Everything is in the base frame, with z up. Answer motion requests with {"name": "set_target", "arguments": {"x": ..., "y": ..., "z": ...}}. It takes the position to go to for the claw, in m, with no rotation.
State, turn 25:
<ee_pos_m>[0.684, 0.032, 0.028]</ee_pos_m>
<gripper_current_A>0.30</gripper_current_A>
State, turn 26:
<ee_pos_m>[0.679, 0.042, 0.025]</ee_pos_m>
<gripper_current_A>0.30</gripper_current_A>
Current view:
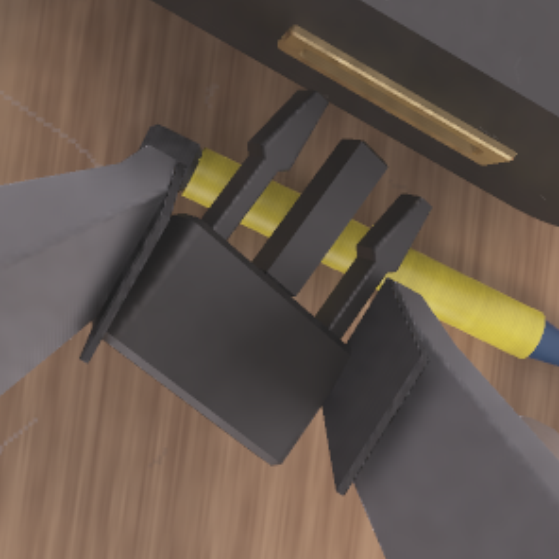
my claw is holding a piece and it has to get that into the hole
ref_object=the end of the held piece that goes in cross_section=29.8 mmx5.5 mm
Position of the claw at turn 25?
[0.684, 0.032, 0.028]
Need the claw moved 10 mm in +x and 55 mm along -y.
{"name": "set_target", "arguments": {"x": 0.689, "y": -0.013, "z": 0.025}}
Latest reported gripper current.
0.30 A
